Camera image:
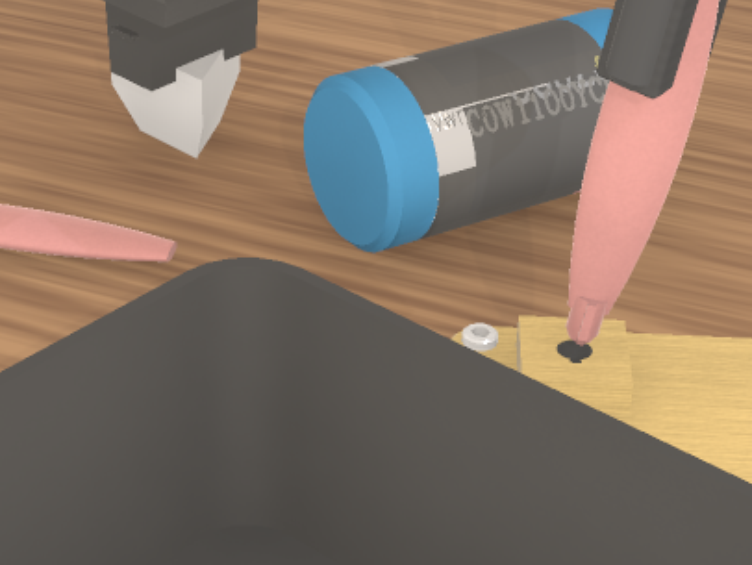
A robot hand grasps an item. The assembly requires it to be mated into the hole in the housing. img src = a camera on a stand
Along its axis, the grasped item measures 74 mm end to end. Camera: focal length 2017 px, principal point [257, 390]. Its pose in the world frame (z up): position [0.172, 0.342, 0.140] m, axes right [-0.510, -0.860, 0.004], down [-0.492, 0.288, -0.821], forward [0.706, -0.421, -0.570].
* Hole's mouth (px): [574, 349]
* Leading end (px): [580, 336]
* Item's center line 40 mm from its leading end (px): [643, 124]
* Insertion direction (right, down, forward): [0.00, 0.82, 0.57]
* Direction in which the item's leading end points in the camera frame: [-0.15, 0.80, 0.58]
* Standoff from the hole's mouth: 2.5 mm
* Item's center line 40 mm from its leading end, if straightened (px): [604, 119]
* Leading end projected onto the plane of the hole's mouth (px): [578, 349]
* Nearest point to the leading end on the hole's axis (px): [575, 337]

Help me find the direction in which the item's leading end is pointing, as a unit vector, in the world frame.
[0.09, 0.12, -0.99]

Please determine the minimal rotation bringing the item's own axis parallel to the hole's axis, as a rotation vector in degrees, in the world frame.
[-7, 5, 0]

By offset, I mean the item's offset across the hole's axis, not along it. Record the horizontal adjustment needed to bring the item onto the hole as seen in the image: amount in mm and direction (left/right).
0.6 mm left

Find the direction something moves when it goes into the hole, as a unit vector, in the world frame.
[0.00, 0.00, -1.00]

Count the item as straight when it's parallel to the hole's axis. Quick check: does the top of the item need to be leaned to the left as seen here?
Yes.

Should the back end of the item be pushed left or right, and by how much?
Left, 9°

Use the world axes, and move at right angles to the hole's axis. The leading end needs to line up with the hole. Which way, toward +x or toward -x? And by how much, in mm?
+x, 0.2 mm
